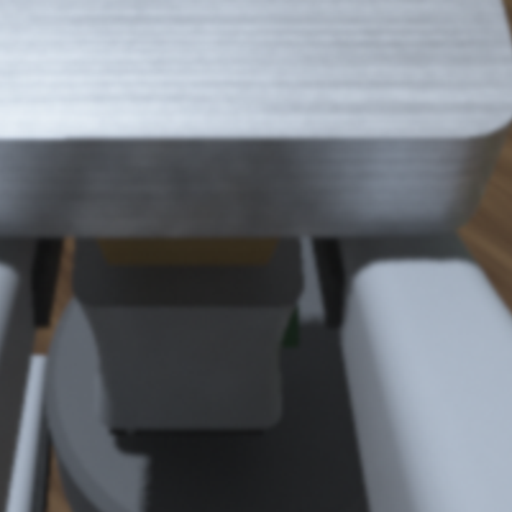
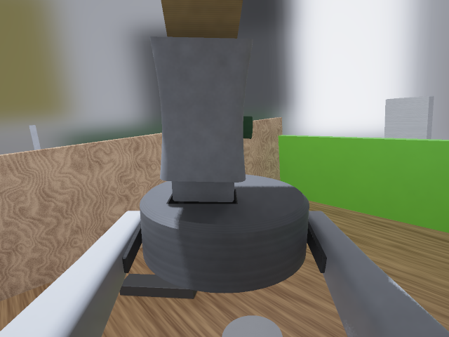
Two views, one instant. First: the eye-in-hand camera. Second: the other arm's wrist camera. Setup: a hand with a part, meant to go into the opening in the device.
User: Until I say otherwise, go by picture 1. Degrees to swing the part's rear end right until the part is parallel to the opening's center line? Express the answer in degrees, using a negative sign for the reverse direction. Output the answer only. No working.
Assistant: -1
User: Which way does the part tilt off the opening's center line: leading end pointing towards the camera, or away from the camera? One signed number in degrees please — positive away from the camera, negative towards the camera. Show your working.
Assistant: If it were straight, the part would be seen about 31° from end-on
It's seen about 21° from end-on
Its rear end leans 31 - 21 = 10° towards the camera, so its leading end points away from the camera
=> 10
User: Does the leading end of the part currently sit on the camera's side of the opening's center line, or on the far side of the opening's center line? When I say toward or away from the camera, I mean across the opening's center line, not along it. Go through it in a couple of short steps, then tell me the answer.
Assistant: Picture 1: leading end at (188,385), opening at (185,385)
Picture 2: leading end at (204,193), opening at (203,196)
Let g be the gap along the axis, d the offset away from picture 1's camera, and s the offset to the right in picture 1
s ≈ 0.3 mm
In picture 1 it looks 0.0 mm out along the axis: 0.51 g + 0.86 d = 0.0
In picture 2 it looks 0.9 mm out along the axis: 0.95 g + 0.32 d - 0.01 s = 0.9
Solving: g = 1.2 mm, d = -0.7 mm
=> Camera's side
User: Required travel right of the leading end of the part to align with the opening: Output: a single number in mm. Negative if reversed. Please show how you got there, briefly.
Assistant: Leading end at (188,385), opening at (185,385)
Gap along the axis ≈ 1.1 mm
Pushed straight in, it lands at (188,390)
Its miss has a component of 2.2 px right
Scale that way ≈ 7.45 px/mm
Offset = 2.2 / 7.45 = 0.3 mm
=> -0.3
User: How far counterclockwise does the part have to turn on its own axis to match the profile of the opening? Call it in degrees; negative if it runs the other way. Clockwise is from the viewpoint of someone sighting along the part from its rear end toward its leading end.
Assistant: 0
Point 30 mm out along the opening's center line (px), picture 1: (179,246)
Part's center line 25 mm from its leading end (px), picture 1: (187,304)
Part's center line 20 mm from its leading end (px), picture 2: (204,128)
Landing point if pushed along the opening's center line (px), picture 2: (204,196)
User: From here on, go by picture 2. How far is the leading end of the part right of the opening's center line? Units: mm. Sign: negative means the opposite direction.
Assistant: 0.3
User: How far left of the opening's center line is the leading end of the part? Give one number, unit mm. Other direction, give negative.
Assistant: -0.3
